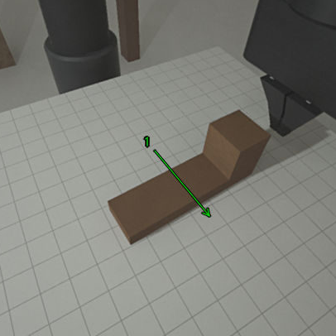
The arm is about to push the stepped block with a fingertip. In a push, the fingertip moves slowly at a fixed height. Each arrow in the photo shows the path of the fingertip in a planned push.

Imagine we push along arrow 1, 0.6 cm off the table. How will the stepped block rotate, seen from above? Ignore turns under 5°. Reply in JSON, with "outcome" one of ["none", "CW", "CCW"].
{"outcome": "CCW"}
